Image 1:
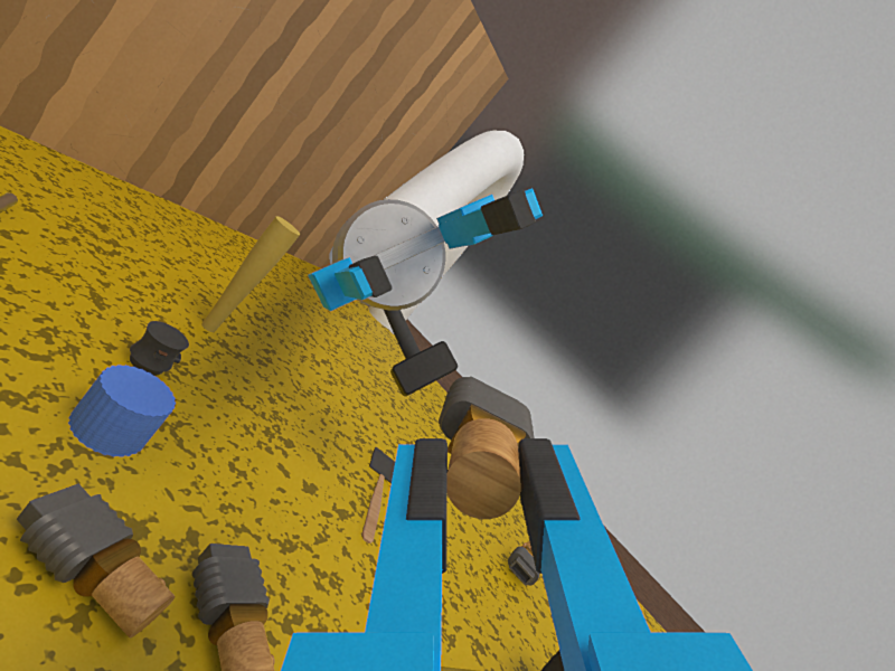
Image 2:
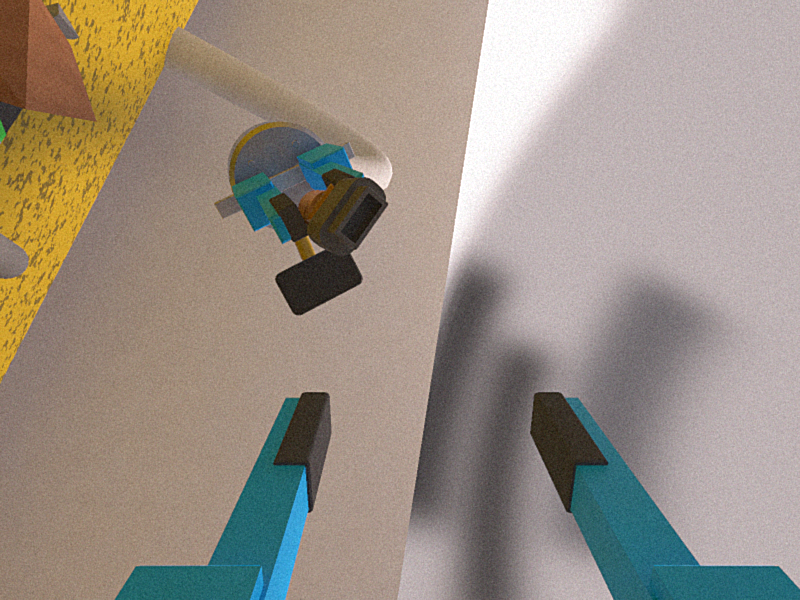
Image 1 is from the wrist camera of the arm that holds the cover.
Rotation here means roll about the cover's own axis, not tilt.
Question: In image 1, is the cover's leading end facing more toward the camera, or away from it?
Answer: away

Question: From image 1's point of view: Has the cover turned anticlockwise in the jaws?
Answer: no

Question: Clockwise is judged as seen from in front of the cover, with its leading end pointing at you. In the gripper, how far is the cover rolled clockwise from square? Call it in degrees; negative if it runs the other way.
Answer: -26.8

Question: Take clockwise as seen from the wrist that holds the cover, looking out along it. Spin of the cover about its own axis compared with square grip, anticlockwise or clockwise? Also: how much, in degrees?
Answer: clockwise, 26.8°
